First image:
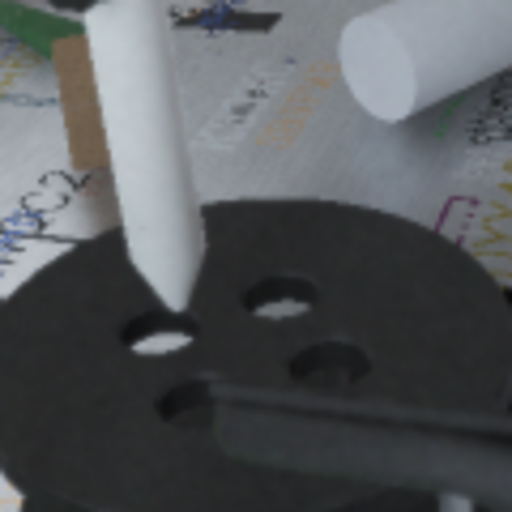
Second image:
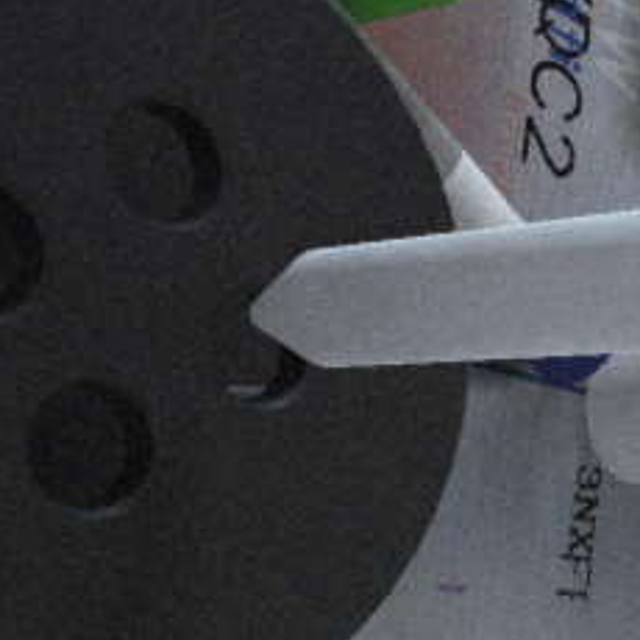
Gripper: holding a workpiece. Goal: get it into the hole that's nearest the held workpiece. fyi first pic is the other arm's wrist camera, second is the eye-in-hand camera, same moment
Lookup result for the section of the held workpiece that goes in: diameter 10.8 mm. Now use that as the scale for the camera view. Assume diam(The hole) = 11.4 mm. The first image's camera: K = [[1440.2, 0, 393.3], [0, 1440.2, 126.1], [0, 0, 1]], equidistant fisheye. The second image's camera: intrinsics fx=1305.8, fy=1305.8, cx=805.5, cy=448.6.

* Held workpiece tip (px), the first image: x=178, y=305
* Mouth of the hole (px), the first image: x=159, y=326
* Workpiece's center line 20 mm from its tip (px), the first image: x=157, y=188
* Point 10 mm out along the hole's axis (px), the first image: x=150, y=270
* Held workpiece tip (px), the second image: x=262, y=314
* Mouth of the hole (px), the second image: x=264, y=346
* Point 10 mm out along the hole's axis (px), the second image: x=328, y=345
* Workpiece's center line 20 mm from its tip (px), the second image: x=407, y=301
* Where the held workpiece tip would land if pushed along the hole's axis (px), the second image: x=224, y=315
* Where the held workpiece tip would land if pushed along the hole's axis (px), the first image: x=183, y=339

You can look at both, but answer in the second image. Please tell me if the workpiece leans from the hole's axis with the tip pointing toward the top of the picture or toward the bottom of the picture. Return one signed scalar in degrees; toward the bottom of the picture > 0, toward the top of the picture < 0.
2

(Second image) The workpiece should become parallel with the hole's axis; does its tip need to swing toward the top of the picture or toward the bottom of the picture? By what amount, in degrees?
2° up

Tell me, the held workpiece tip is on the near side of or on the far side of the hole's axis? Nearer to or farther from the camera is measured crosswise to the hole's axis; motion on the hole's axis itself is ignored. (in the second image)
Near side

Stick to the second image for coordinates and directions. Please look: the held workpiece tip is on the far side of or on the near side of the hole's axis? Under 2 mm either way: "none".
Near side

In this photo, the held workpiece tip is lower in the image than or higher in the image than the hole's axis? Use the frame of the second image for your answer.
Higher

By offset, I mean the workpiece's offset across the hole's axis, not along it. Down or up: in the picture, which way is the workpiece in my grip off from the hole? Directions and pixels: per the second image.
up

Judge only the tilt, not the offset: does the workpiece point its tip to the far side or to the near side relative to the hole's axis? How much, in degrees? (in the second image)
1° to the near side

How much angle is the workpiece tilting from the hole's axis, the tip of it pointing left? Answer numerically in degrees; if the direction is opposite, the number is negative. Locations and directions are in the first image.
-2

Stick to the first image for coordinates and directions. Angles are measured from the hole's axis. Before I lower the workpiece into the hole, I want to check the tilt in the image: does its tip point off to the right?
Yes
